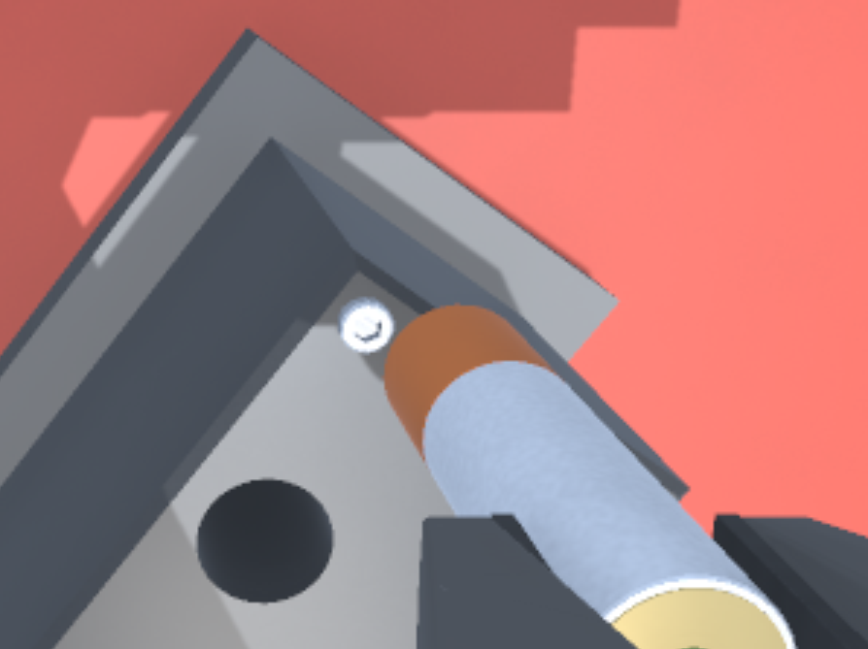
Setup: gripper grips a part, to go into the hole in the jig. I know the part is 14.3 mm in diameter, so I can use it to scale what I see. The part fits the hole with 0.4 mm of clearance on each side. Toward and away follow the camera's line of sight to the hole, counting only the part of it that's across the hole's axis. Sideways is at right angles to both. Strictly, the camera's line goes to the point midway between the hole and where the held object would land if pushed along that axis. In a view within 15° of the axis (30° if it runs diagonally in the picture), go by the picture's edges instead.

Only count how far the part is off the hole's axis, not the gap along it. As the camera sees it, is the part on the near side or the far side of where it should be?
the near side

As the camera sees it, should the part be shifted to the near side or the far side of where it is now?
the far side

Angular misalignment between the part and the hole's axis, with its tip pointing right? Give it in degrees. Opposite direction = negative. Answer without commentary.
0.0

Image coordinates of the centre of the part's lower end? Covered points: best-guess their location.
(454, 371)

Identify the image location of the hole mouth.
(264, 541)

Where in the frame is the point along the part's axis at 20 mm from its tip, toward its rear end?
(523, 463)

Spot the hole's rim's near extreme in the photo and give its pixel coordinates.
(236, 485)

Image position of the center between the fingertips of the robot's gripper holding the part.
(609, 542)

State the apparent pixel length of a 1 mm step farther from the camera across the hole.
8.3

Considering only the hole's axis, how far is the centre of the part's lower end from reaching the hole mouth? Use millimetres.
8 mm

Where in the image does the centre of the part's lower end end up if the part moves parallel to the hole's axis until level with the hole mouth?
(432, 341)

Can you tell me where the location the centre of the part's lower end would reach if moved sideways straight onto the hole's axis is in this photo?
(277, 582)

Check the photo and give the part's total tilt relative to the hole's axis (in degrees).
0.0
